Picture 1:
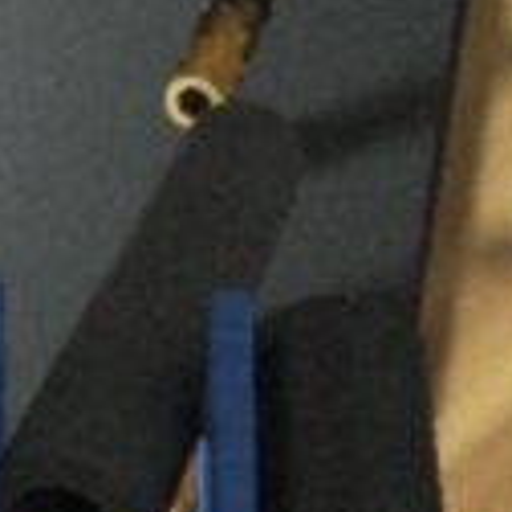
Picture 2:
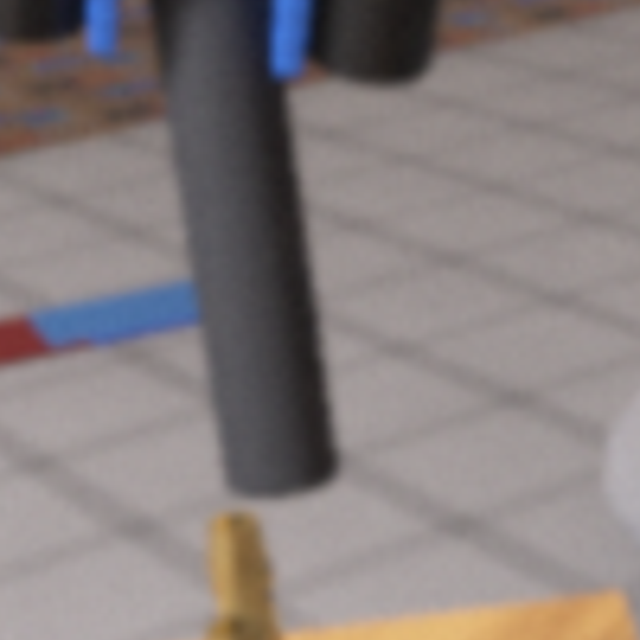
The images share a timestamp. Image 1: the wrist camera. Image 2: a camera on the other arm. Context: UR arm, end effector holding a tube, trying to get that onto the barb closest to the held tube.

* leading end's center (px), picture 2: (283, 482)
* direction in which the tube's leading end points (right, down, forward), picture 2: [0.09, 0.91, 0.40]
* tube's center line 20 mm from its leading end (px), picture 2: (244, 222)
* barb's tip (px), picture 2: (232, 521)
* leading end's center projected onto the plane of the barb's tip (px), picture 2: (289, 522)
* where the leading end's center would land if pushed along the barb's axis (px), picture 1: (252, 135)
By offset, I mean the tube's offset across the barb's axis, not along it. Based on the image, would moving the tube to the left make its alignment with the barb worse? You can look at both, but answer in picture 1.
No
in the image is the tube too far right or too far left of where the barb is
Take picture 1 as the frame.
too far right
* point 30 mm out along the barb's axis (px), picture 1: (84, 332)
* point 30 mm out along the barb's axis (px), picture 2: (170, 140)
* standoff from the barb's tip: 0.3 cm
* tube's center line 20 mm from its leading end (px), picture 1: (182, 284)
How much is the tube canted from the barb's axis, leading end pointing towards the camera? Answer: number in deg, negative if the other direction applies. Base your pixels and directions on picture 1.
-5
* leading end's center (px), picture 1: (243, 157)
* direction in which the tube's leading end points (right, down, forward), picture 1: [0.27, -0.33, 0.90]
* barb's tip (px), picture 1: (193, 102)
